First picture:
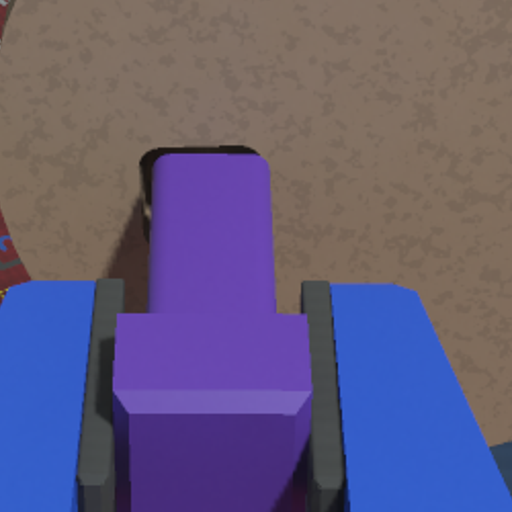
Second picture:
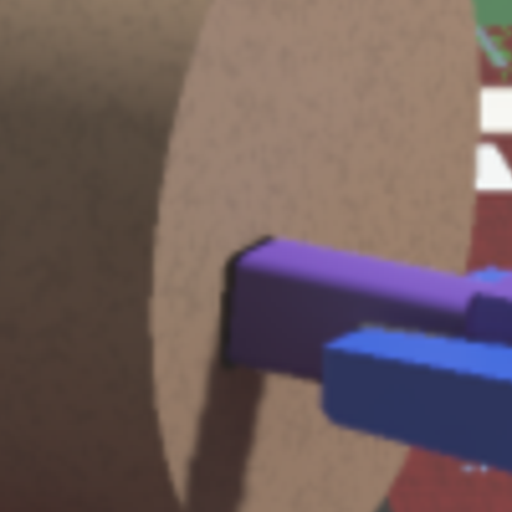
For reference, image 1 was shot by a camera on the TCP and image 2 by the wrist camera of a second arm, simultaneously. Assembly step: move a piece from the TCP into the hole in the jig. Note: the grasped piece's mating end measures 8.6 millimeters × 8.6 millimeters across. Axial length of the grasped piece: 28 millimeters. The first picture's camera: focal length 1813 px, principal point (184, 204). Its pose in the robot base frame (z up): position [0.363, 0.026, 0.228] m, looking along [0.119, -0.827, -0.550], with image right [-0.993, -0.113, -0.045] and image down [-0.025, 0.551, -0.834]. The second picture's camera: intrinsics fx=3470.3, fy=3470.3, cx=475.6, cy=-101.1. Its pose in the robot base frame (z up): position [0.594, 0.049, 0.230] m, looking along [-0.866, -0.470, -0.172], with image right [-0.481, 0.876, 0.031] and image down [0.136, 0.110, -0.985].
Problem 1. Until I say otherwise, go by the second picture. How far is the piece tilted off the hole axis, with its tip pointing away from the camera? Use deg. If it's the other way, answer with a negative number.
-1
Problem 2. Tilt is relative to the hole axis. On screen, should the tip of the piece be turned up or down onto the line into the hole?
down
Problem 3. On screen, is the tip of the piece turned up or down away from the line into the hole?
up
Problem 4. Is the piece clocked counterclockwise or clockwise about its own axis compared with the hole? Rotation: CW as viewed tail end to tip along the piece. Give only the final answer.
Clockwise
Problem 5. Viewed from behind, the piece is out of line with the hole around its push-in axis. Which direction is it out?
Clockwise
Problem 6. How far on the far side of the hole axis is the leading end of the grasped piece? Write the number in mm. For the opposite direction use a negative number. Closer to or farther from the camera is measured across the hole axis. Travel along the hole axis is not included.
0.6
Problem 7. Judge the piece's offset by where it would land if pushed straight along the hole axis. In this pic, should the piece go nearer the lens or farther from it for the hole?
Nearer
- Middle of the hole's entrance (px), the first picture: (202, 198)
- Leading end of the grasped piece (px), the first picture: (210, 201)
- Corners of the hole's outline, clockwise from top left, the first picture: (137, 148), (262, 144), (265, 247), (144, 250)
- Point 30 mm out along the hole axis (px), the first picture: (197, 468)
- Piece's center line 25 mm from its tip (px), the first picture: (211, 436)
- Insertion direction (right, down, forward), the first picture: [0.02, -0.55, 0.83]
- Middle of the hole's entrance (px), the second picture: (248, 302)
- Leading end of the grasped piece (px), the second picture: (257, 301)
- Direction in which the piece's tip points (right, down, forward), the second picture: [-0.92, -0.15, 0.37]
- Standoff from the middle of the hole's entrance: 0.4 mm
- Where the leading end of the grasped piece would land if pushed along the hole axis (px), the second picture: (252, 300)
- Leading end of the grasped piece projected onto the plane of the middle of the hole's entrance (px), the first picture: (210, 198)
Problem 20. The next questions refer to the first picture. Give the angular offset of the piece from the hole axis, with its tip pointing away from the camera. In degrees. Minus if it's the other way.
-3
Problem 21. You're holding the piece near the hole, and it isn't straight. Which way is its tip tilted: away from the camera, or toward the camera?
toward
